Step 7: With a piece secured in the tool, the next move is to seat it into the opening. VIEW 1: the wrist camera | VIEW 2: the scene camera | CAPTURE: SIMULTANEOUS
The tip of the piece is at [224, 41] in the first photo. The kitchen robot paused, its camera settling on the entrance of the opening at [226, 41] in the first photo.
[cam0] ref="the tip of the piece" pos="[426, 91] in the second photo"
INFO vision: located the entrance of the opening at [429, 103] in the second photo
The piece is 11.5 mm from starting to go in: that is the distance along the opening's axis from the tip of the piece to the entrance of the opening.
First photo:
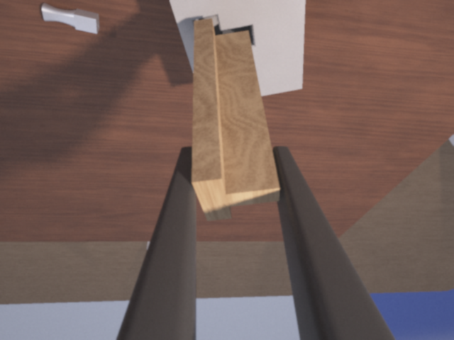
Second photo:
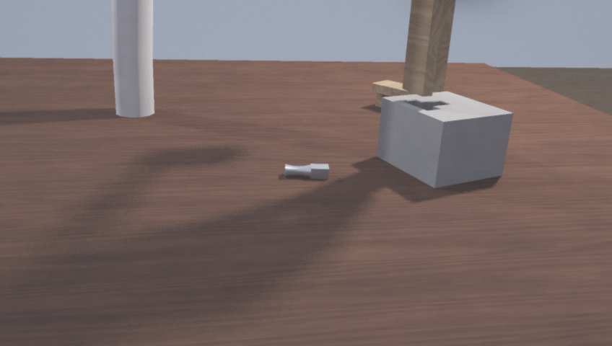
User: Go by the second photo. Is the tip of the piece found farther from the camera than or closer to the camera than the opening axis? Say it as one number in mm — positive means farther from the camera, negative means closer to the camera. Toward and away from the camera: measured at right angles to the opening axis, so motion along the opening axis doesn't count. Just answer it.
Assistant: 4

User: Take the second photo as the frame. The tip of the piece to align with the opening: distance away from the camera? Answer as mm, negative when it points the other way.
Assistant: -4
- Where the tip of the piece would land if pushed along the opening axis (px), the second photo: [424, 102]

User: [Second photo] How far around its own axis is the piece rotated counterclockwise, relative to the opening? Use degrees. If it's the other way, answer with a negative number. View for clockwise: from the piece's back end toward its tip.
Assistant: -3

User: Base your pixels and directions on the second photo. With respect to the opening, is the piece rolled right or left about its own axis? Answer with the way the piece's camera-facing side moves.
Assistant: Left

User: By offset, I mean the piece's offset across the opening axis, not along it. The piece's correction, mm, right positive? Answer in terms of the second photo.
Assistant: 5 mm

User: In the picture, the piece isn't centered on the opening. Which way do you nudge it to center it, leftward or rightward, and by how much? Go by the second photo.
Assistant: Rightward, 5 mm
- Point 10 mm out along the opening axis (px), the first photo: [227, 48]
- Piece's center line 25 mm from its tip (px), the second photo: [429, 67]
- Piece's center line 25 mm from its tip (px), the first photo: [226, 62]
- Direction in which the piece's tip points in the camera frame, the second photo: [-0.04, 0.93, 0.36]
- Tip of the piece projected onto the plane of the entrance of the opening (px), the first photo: [223, 33]
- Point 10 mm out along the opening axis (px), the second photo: [431, 94]

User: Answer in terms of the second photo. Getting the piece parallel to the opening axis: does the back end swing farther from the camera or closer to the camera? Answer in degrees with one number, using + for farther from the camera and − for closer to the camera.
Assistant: 0

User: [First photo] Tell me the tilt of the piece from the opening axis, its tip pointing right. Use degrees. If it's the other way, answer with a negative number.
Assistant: 0
